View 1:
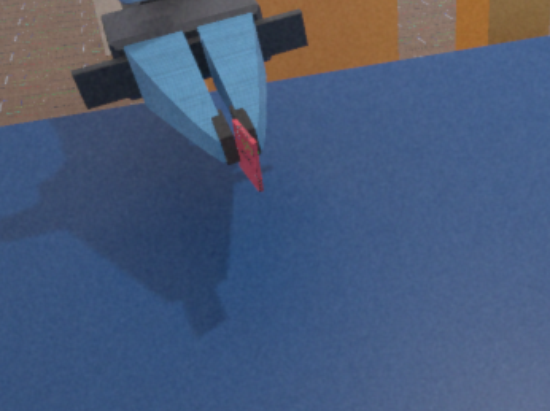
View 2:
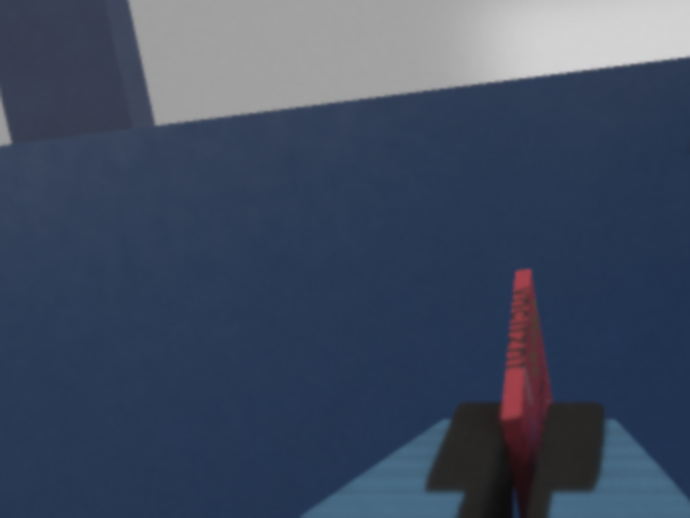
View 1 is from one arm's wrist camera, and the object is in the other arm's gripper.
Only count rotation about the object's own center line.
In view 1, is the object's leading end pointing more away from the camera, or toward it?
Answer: toward
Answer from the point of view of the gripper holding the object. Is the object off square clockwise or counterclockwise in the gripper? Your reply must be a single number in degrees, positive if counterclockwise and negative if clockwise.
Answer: +7
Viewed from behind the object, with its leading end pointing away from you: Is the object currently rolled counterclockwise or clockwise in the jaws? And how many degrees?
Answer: counterclockwise, 7°
